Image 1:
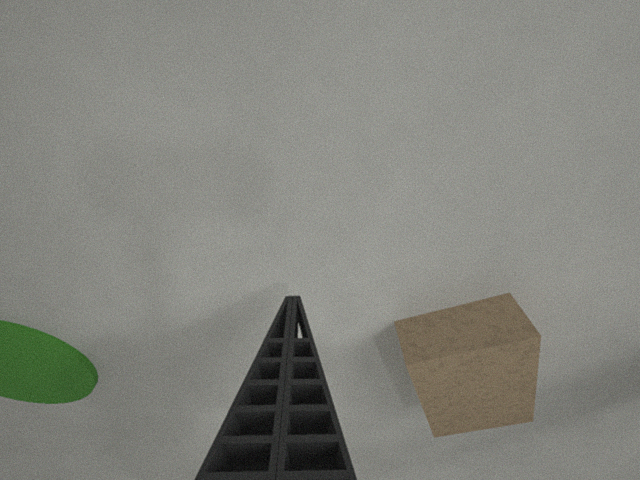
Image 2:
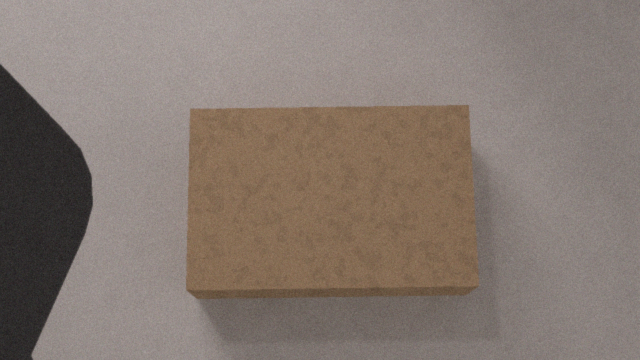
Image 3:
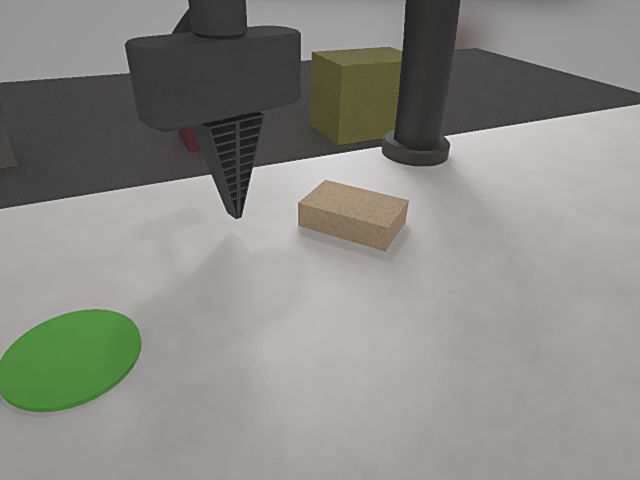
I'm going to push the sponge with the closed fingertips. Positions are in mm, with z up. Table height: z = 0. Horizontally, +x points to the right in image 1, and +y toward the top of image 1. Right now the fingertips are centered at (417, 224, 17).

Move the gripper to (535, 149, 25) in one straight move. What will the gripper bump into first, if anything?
The sponge

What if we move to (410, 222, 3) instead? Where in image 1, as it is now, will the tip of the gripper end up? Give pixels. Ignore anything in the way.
(281, 288)

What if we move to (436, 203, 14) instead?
(335, 331)

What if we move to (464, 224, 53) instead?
(425, 390)

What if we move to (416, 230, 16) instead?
(289, 297)
